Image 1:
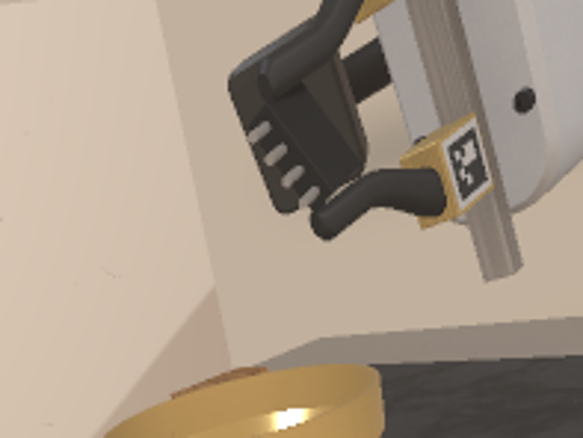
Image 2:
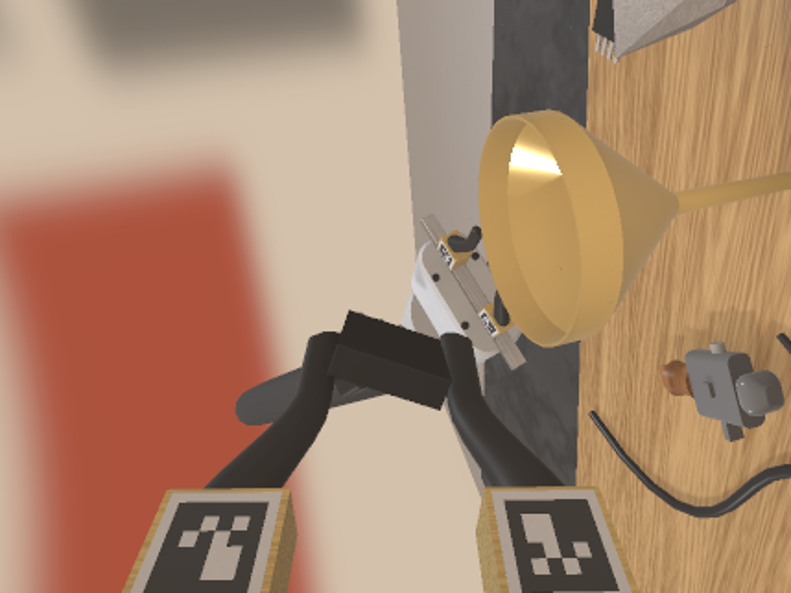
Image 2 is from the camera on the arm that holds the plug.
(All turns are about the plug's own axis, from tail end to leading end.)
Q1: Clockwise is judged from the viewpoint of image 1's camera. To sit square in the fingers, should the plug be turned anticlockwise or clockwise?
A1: clockwise
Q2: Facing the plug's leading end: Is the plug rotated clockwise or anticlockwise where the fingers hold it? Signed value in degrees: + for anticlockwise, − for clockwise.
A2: 18
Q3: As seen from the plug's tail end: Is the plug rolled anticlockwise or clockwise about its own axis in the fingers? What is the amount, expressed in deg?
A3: 18° clockwise
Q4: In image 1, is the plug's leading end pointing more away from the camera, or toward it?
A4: toward
